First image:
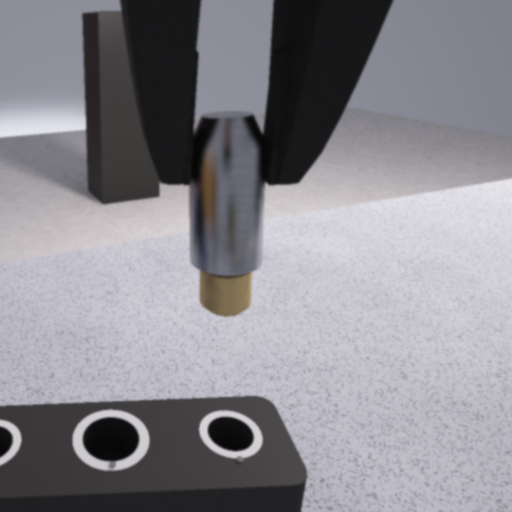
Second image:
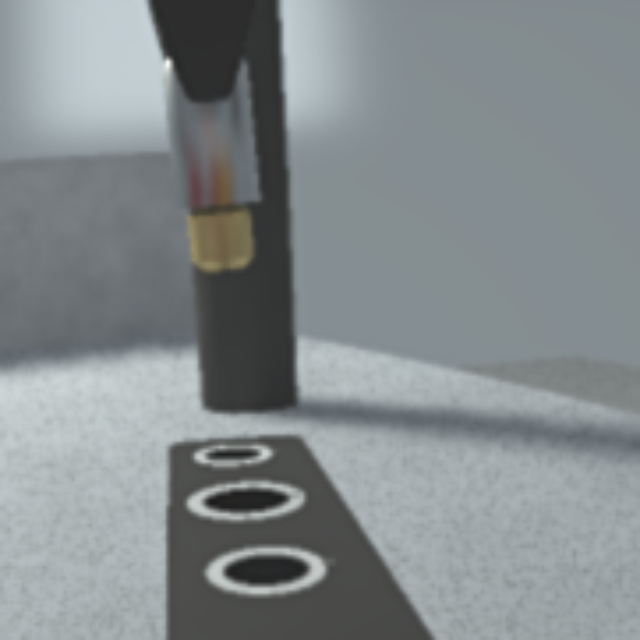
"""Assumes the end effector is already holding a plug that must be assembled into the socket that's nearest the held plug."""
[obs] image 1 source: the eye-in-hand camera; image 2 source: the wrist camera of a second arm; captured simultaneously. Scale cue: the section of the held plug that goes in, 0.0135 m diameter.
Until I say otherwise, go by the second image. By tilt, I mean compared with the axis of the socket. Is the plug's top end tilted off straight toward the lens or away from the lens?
Toward the lens, 2.7 degrees.
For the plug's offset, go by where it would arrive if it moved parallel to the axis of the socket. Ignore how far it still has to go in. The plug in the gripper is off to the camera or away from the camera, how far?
To the camera, 4.7 mm.
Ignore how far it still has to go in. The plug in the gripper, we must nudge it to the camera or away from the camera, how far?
Away from the camera, 4.7 mm.
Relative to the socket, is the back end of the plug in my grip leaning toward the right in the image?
No
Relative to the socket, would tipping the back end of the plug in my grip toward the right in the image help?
Yes
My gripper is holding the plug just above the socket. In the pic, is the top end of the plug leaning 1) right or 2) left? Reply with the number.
2
